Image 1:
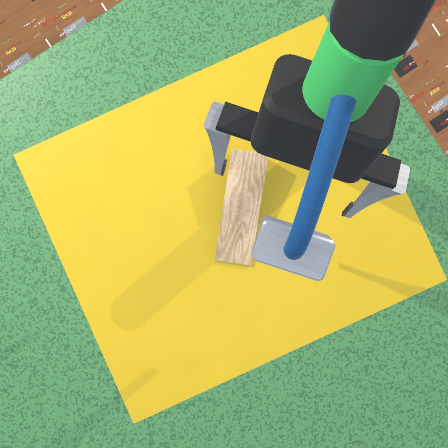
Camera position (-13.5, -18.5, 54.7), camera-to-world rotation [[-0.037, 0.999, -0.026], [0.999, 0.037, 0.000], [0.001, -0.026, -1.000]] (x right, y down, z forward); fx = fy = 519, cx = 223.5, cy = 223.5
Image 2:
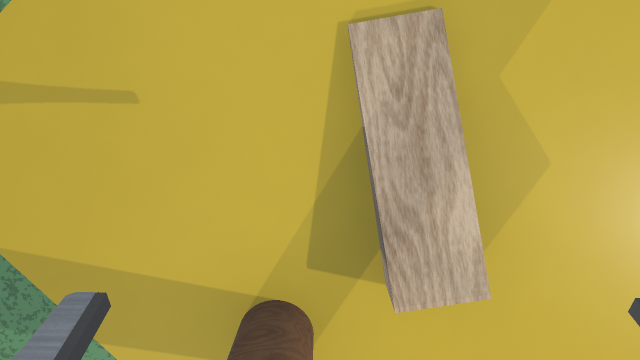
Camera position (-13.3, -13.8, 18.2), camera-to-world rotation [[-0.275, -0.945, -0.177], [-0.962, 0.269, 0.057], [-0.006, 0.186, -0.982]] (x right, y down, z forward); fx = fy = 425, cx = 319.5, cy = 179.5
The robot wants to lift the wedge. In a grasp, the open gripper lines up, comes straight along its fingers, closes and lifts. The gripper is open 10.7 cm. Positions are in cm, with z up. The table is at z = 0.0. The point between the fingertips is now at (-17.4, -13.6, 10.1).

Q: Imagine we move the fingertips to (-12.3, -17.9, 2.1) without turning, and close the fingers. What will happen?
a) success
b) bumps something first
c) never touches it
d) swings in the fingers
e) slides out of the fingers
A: c
